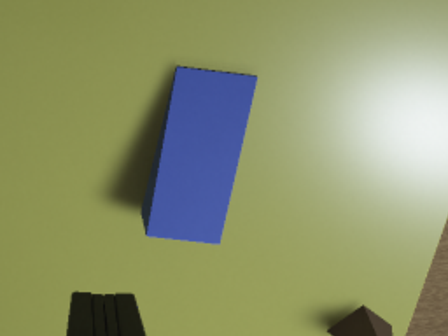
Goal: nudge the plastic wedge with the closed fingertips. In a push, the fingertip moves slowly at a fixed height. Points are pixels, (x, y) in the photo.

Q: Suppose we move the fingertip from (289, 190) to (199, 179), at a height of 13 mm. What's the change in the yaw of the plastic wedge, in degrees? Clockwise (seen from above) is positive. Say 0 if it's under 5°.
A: 0
